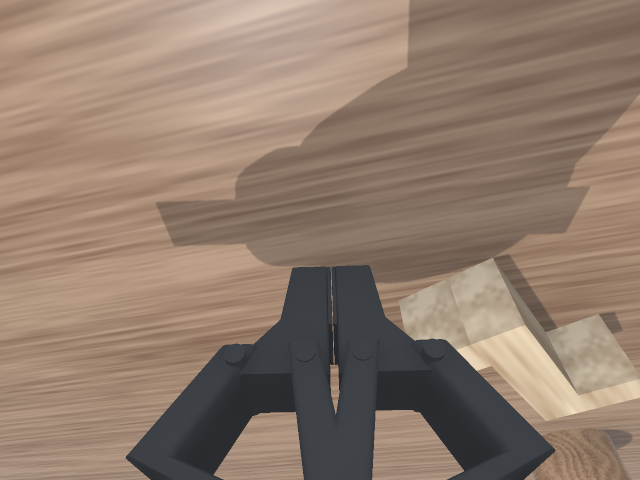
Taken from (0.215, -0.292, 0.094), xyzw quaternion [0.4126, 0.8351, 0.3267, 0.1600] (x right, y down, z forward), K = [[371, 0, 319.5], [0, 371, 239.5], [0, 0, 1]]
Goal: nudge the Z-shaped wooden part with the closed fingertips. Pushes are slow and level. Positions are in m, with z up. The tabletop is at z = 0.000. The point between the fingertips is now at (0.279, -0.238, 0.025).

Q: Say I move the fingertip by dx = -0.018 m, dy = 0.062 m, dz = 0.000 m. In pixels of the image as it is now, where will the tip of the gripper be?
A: (512, 333)

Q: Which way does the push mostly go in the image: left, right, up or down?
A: right

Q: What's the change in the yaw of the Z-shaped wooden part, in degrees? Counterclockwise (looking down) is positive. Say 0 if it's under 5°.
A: -11

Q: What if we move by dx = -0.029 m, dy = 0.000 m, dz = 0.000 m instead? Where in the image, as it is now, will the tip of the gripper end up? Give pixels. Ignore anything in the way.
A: (403, 230)

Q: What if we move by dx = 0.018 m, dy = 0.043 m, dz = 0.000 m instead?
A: (393, 361)

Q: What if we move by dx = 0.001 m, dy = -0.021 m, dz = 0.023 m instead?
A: (258, 334)
